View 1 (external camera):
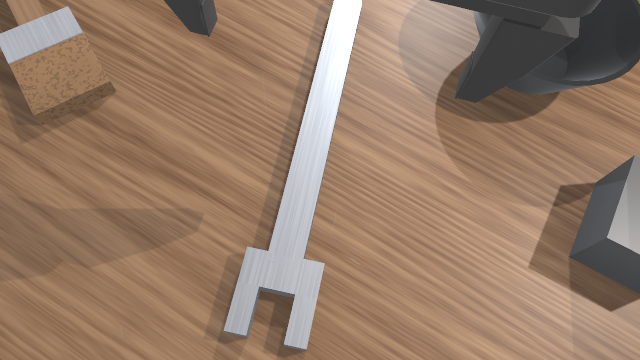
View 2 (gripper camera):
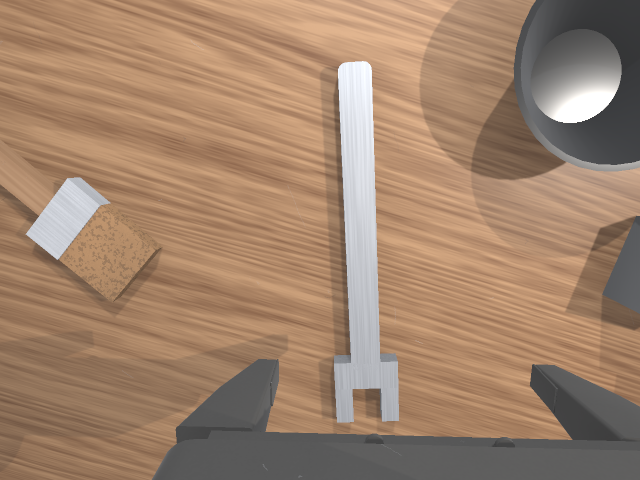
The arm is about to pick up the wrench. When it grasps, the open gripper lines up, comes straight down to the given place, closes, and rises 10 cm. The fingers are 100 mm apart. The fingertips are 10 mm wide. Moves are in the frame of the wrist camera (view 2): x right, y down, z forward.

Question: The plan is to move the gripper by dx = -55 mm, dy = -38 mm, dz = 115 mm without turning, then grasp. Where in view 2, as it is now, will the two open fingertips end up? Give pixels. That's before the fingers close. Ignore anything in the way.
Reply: (215, 260) and (360, 262)

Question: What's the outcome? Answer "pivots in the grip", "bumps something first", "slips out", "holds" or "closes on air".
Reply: bumps something first
